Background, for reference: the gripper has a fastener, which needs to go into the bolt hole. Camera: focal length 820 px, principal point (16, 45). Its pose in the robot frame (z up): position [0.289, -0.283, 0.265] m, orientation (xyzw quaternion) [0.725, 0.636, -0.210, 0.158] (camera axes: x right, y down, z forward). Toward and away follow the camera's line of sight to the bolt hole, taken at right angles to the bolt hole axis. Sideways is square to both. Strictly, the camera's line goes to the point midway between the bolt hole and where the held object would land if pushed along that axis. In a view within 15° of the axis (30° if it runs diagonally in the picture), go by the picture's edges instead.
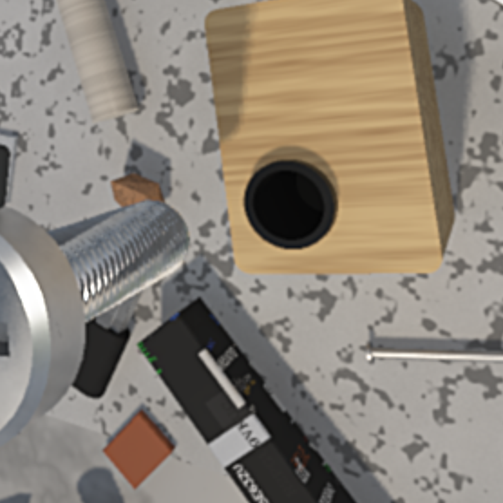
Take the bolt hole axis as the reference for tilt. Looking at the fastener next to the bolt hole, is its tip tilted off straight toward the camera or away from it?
Its tip is tilted off away from the camera.
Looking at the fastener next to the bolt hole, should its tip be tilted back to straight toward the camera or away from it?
Its tip should be tilted back toward the camera.
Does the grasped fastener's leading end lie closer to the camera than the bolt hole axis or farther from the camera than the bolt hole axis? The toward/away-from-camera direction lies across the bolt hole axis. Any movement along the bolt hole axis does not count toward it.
Farther
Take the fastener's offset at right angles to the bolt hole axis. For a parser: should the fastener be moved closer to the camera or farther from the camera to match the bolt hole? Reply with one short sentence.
It should be moved closer to the camera.
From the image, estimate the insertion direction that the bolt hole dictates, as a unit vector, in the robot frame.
[0.00, 0.00, -1.00]
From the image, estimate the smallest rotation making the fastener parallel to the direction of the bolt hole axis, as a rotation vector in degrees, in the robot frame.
[2, 1, 0]
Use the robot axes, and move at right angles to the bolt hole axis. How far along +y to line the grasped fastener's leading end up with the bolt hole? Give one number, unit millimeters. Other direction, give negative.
21
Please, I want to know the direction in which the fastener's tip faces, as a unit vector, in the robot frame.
[0.01, -0.03, -1.00]
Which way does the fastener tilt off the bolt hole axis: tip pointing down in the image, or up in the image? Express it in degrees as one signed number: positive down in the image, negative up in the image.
0
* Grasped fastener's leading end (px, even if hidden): (155, 236)
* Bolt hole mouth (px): (287, 205)
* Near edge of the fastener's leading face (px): (183, 222)
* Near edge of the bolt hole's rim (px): (319, 189)
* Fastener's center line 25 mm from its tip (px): (109, 256)
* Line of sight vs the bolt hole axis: 15°
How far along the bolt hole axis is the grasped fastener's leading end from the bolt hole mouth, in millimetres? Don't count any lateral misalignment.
Hard to tell when looking along the axis: about 19 to 40 mm. A side view would help.
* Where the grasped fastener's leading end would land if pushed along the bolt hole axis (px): (199, 216)
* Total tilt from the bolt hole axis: 2°
